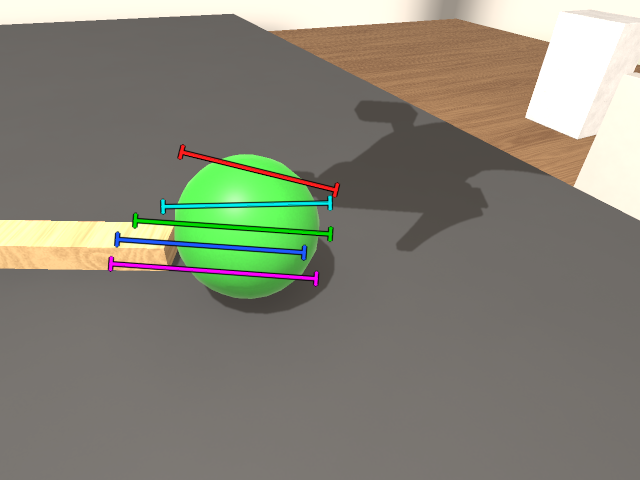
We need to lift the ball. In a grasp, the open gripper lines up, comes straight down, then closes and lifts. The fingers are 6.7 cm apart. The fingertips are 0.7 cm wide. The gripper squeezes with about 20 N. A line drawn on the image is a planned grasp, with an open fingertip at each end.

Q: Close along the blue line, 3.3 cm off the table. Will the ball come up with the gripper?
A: No
